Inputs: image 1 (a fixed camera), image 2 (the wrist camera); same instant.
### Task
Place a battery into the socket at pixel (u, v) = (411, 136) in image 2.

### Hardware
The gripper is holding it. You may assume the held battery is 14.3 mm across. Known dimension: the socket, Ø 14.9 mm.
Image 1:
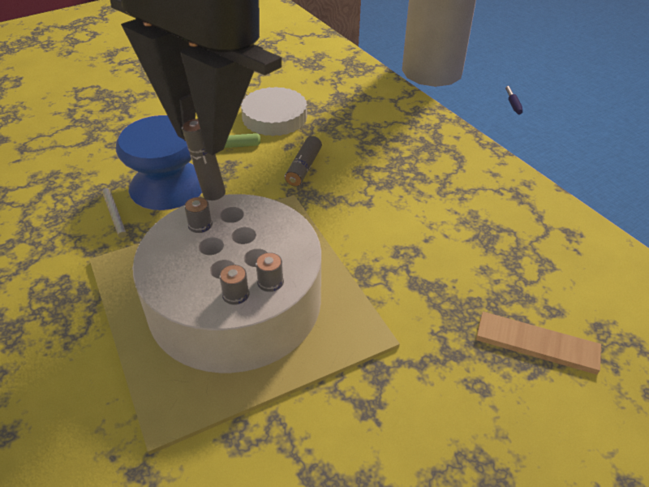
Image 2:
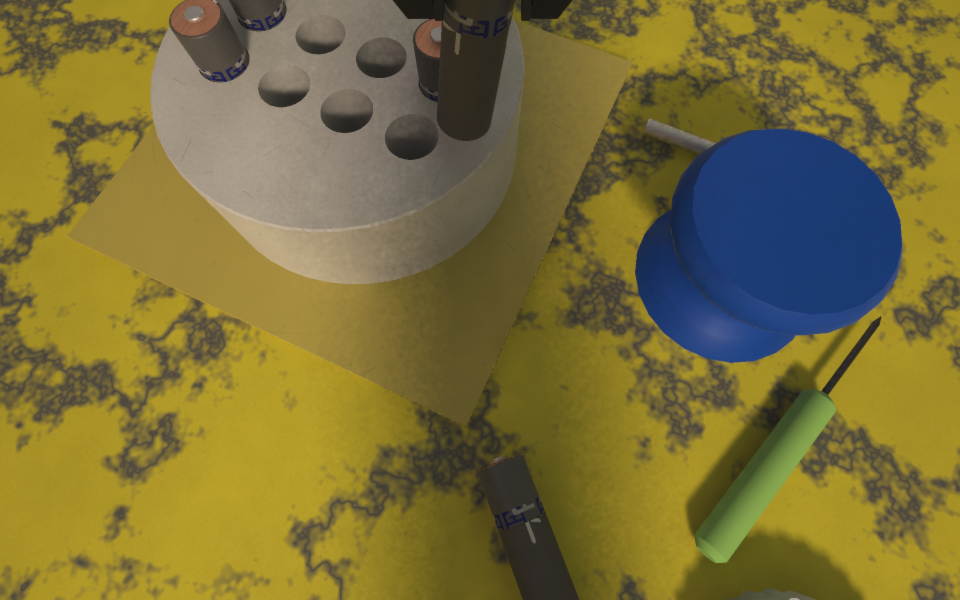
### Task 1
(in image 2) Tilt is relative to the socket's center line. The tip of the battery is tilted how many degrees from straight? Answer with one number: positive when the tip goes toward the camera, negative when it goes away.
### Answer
+2°
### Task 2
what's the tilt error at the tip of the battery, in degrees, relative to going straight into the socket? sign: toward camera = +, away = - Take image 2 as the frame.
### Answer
+2°
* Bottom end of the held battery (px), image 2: (464, 119)
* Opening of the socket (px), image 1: (232, 214)
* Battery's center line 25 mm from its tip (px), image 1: (204, 161)
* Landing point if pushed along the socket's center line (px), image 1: (216, 204)
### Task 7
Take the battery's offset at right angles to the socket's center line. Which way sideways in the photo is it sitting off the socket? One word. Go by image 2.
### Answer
right
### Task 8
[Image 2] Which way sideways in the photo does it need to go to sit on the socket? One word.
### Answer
left
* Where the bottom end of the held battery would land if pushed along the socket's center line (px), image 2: (465, 138)
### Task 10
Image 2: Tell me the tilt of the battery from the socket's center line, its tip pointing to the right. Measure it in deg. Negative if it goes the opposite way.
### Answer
-7
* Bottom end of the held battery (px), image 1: (214, 193)
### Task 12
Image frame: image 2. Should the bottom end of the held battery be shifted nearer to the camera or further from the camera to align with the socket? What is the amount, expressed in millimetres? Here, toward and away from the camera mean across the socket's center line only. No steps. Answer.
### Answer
2.7 mm further
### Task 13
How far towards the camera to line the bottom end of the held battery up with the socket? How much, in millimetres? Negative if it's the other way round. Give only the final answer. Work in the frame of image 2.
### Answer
-2.7
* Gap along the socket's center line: 8.6 mm
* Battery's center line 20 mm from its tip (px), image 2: (471, 61)
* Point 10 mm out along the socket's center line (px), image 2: (406, 113)
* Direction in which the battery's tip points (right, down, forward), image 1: [0.11, 0.73, 0.68]
